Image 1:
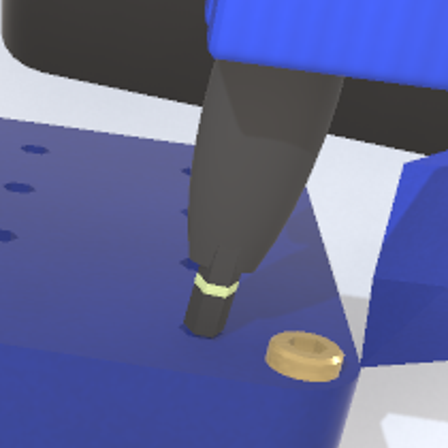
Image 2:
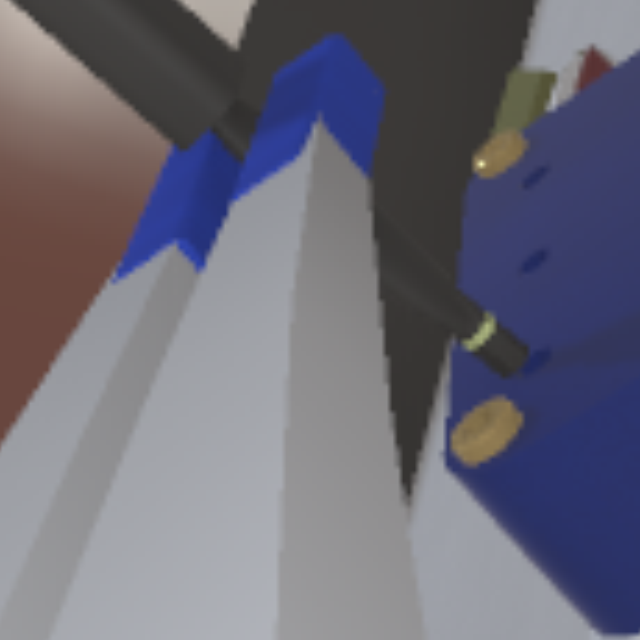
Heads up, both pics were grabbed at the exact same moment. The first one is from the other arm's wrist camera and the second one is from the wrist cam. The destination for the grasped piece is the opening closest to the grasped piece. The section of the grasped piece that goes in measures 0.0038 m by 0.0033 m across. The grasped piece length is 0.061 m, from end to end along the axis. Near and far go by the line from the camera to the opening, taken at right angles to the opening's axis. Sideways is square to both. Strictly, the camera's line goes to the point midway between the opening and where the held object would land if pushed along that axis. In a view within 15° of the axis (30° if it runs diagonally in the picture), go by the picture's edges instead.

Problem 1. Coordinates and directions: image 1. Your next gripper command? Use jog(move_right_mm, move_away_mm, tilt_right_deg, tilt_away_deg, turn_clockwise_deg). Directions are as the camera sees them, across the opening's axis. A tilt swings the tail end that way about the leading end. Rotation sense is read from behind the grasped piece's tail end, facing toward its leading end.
jog(-0.2, 1.3, -4, 9, 0)
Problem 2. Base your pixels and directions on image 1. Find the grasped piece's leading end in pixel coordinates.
[203, 326]
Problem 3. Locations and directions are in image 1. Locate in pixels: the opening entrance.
[200, 330]
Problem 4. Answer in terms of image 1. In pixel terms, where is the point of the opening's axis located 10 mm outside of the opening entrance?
[221, 228]
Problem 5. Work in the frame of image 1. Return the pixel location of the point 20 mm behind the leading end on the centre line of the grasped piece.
[263, 123]
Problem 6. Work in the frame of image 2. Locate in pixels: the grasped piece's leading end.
[516, 363]
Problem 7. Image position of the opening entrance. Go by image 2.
[533, 362]
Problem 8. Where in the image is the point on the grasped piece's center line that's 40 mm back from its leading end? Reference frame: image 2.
[184, 79]
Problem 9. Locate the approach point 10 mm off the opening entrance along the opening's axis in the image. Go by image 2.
[466, 283]
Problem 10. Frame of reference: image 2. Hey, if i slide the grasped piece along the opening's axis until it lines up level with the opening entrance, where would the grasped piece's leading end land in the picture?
[522, 370]
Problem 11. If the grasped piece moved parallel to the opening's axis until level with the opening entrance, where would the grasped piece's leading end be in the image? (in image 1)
[201, 335]
